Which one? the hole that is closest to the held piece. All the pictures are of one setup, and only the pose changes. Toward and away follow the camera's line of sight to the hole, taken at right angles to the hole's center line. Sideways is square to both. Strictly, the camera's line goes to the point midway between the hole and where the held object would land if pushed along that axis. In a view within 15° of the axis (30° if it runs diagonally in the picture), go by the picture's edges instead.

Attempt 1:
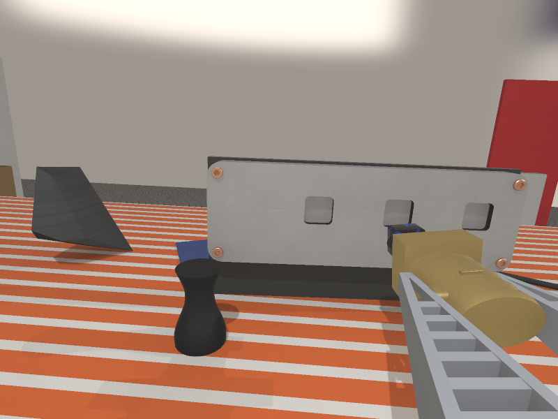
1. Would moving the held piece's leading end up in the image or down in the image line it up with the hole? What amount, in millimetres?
up, 5 mm
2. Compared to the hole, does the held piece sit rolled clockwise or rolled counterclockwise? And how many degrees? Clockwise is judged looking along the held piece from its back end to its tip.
counterclockwise, 7 degrees
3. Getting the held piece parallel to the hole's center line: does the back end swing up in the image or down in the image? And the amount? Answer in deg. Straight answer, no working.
0 degrees
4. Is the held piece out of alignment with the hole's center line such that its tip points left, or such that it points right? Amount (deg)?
0 degrees
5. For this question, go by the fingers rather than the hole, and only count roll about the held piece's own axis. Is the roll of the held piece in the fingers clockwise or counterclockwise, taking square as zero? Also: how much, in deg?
counterclockwise, 4 degrees
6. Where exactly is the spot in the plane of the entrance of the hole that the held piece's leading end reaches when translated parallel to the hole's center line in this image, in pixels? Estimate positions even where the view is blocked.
[384, 222]
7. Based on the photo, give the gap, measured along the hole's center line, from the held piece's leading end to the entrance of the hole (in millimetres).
24 mm

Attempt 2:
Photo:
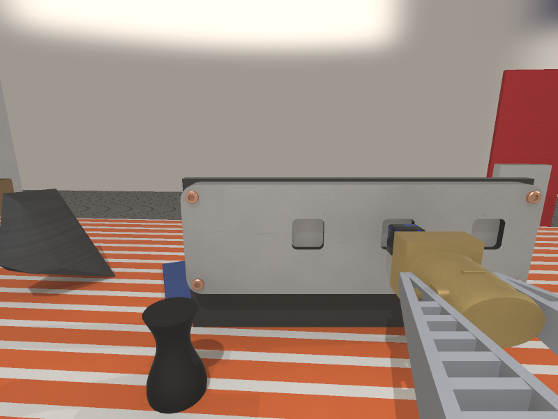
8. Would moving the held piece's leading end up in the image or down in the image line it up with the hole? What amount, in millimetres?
0 mm
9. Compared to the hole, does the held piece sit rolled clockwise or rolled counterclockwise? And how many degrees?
0 degrees
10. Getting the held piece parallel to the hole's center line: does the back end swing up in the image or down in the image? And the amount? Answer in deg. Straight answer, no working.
0 degrees
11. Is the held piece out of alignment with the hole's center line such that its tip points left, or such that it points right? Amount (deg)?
0 degrees
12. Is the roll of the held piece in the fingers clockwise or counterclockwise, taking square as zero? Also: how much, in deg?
0 degrees
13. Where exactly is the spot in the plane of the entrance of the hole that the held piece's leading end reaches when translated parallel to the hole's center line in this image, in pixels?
[397, 234]
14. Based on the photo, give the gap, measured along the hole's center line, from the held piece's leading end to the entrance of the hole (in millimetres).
4 mm

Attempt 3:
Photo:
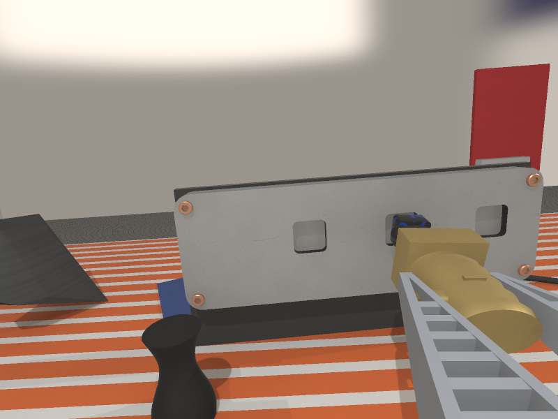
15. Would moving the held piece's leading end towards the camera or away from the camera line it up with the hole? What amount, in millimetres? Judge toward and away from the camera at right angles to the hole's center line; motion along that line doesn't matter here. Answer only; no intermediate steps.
towards, 1 mm
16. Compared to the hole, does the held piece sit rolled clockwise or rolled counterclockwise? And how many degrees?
clockwise, 4 degrees
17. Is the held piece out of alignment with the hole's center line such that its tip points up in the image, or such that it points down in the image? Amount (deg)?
up, 10 degrees
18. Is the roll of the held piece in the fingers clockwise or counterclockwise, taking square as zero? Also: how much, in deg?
0 degrees
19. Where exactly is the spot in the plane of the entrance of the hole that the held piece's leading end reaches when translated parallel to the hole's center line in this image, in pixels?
[404, 226]
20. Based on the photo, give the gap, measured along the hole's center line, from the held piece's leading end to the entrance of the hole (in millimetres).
2 mm

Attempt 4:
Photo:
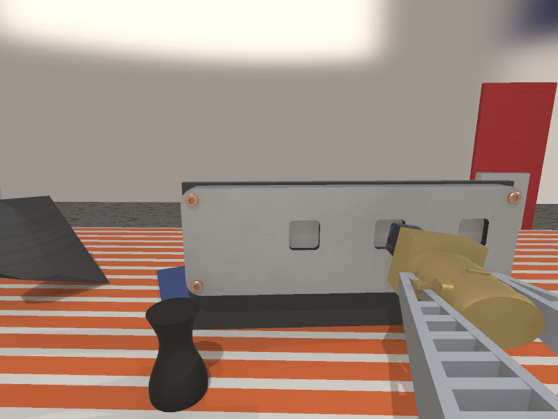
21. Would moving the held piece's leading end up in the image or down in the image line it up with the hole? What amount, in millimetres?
down, 2 mm
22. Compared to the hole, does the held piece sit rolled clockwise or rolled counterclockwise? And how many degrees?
clockwise, 9 degrees
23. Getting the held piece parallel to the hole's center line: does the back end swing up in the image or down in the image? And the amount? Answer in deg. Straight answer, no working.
up, 2 degrees
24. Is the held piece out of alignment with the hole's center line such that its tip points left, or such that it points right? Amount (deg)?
right, 2 degrees
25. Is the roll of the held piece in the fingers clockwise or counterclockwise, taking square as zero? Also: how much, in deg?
clockwise, 9 degrees
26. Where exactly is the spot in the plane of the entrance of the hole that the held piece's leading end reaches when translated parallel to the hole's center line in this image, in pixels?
[391, 230]
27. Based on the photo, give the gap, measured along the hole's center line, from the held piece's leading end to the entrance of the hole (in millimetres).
11 mm
